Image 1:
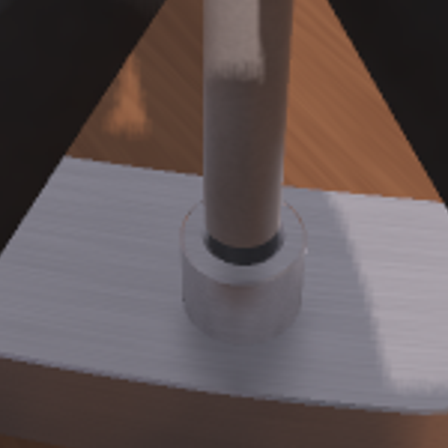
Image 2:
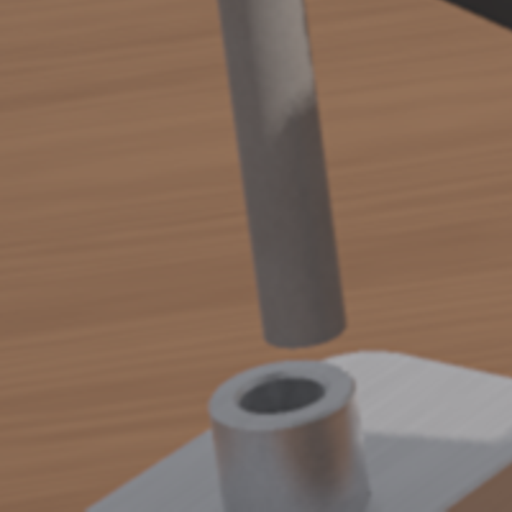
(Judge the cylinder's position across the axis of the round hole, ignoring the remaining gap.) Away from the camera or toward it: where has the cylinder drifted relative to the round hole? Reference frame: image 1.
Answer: Toward it

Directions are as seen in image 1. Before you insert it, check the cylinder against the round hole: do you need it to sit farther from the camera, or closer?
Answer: Farther

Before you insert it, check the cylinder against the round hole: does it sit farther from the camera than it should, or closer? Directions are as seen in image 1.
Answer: Closer
